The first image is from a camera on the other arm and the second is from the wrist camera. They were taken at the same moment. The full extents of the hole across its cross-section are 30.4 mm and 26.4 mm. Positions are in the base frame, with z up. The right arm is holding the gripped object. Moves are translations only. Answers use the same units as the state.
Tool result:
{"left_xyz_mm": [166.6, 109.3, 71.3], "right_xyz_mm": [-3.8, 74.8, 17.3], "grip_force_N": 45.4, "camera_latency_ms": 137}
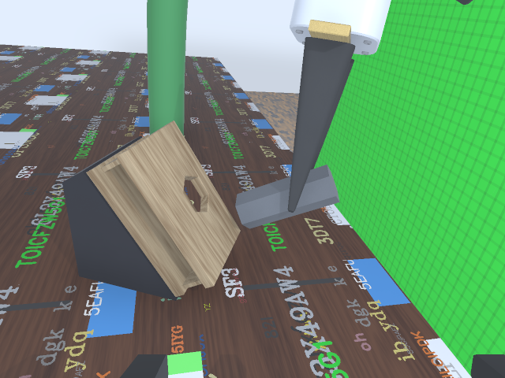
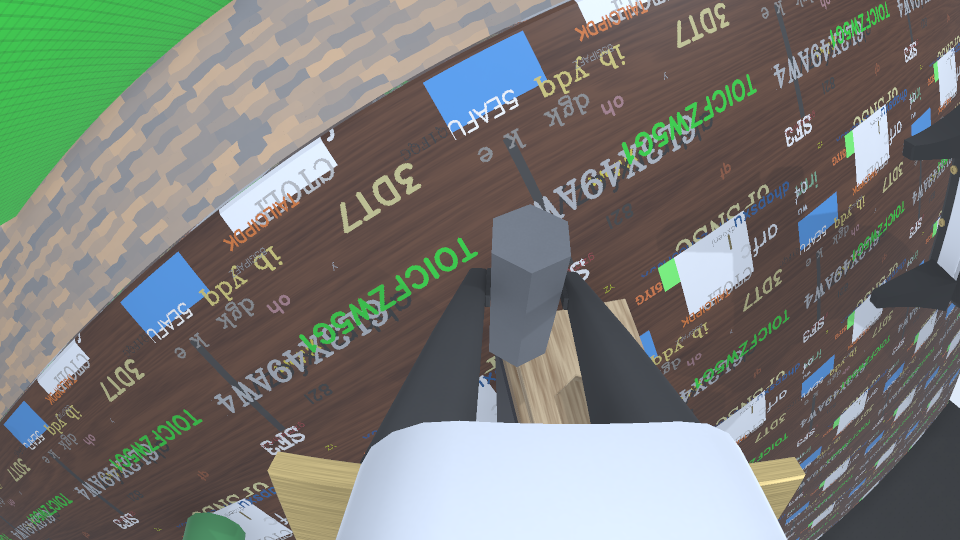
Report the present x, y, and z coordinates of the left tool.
[166.6, 109.3, 71.3]
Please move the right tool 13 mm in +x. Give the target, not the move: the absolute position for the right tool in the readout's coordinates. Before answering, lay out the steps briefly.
Now at [-3.8, 74.8, 17.3]
Move by [13.0, 0.0, 0.0]
x: -3.8 + 13.0 = 9.2
y: 74.8 + 0.0 = 74.8
z: 17.3 + 0.0 = 17.3
Final answer: [9.2, 74.8, 17.3]
